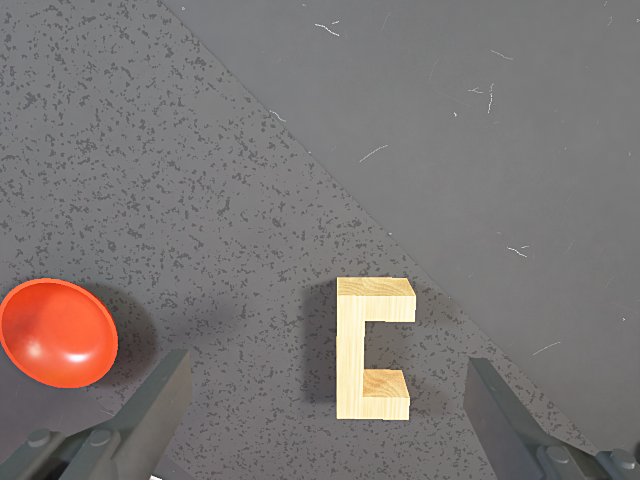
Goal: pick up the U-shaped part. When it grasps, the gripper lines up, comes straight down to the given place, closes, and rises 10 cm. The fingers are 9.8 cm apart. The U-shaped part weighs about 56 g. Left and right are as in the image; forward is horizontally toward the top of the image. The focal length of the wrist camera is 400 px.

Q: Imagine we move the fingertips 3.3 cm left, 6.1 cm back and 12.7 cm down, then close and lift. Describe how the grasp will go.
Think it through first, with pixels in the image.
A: Open fingertips: (213, 345) and (351, 349)
Their height above the table: 2.1 cm
Way in: a finger hits the U-shaped part at (354, 345).
Answer: A finger hits the U-shaped part on the way in.

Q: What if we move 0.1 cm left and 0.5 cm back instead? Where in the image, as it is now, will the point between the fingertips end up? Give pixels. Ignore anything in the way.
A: (324, 391)

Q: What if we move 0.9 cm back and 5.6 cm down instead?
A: (328, 328)

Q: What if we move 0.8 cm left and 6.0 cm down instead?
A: (312, 307)

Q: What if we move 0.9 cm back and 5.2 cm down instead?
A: (328, 330)

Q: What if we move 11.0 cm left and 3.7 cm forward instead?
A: (4, 277)

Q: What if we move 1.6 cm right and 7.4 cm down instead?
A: (358, 297)

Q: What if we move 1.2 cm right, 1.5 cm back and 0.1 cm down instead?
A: (359, 413)

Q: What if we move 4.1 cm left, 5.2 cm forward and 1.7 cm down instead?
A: (215, 225)
